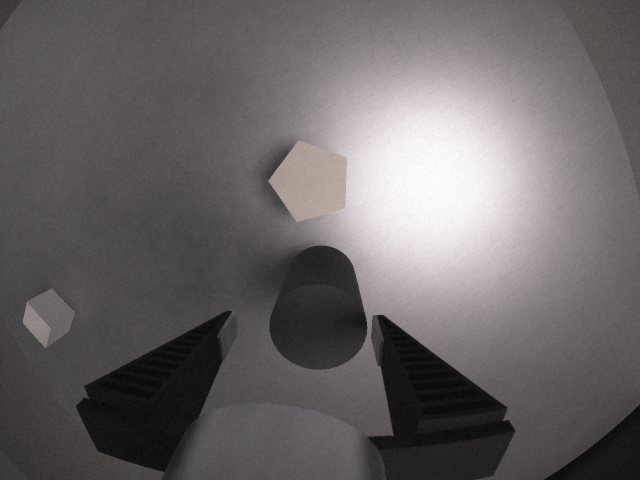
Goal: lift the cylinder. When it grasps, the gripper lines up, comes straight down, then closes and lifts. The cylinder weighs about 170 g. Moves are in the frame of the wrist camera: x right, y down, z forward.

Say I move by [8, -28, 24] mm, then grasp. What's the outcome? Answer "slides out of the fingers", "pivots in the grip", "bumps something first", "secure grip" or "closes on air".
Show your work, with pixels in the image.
Open fingertips: [259, 267] and [379, 268]
Their height above the table: 61 mm
Way in: clear.
The fingers overlap it by 23 mm from their tips.
They meet a corner or a slope.
That's too steep for friction to hold.
Answer: slides out of the fingers
